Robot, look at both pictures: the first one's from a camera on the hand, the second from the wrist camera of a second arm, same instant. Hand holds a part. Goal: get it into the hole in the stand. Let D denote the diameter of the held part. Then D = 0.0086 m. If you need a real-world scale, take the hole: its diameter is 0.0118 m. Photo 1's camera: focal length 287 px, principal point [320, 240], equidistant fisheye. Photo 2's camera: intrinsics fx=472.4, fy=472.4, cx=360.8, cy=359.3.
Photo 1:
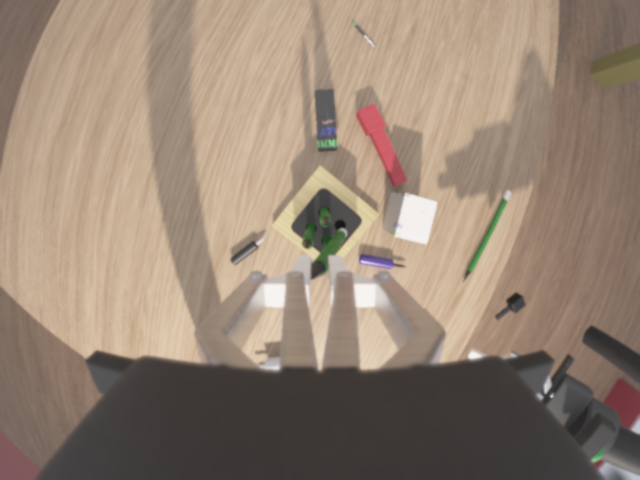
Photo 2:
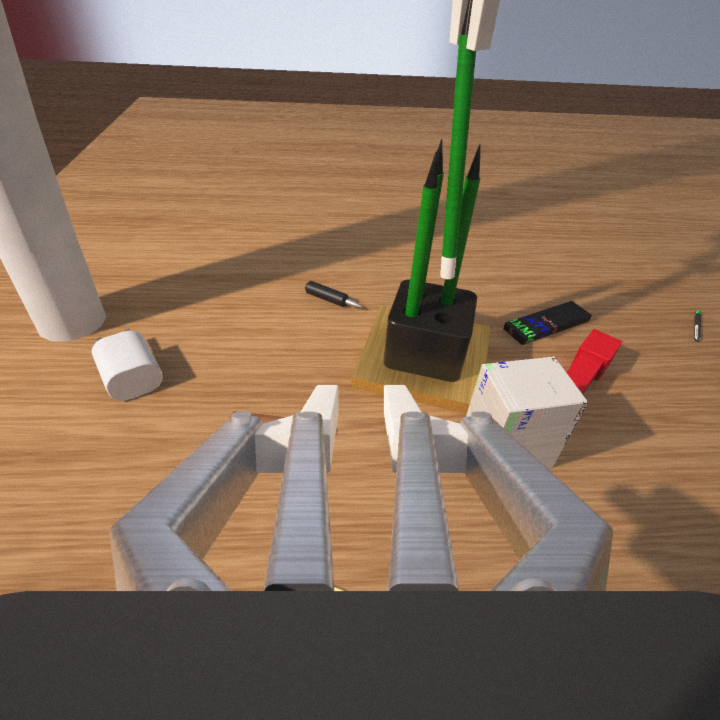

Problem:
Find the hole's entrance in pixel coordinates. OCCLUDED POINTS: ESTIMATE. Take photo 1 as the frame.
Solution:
[340, 225]
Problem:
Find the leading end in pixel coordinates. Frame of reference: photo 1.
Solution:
[342, 233]
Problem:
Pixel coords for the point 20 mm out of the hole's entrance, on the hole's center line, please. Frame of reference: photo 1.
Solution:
[341, 227]
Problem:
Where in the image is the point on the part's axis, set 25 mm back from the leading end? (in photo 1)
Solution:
[339, 237]
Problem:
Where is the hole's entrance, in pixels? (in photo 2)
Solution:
[443, 318]
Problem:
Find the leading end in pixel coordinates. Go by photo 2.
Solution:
[447, 277]
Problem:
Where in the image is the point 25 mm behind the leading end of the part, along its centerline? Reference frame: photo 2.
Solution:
[450, 237]
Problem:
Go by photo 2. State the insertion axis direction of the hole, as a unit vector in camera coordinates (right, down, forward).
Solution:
[-0.05, 0.74, 0.68]
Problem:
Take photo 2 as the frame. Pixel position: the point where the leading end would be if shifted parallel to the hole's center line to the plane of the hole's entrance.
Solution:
[438, 318]
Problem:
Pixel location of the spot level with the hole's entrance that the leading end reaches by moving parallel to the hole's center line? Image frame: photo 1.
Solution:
[339, 228]
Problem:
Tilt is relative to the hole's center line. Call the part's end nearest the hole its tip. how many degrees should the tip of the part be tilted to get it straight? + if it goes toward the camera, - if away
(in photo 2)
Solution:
-8°
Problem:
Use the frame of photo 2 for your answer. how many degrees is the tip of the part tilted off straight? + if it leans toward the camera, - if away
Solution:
+8°
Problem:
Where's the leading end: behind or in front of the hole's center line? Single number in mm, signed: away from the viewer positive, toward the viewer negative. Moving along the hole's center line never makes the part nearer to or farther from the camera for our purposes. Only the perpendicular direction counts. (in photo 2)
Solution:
-2
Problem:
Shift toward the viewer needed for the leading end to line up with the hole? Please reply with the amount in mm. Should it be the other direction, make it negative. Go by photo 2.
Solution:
-2
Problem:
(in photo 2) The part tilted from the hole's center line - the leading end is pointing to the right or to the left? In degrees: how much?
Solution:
6° right
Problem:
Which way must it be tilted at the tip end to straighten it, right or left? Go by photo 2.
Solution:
left
